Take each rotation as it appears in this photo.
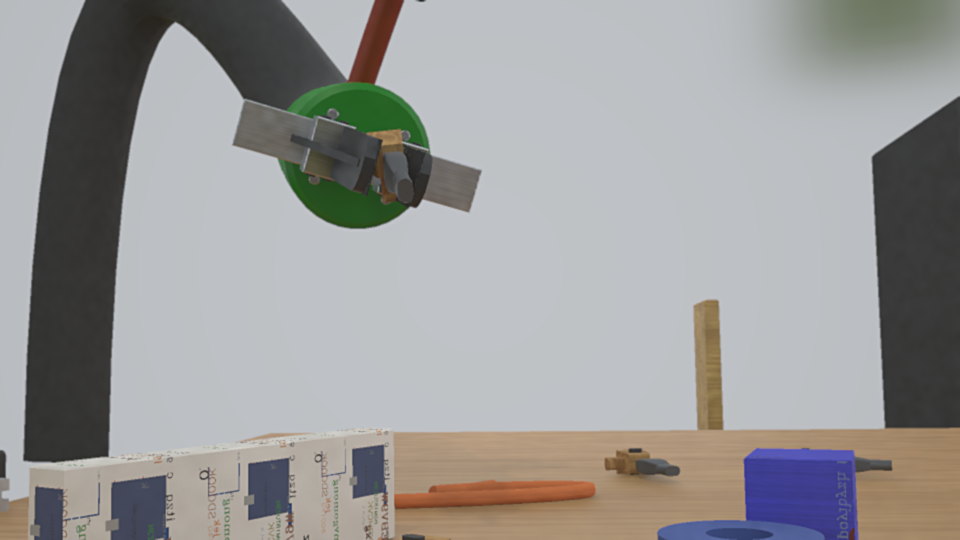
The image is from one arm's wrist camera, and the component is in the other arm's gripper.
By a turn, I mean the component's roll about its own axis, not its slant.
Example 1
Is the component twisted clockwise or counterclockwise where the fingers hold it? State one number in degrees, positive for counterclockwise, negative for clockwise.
23
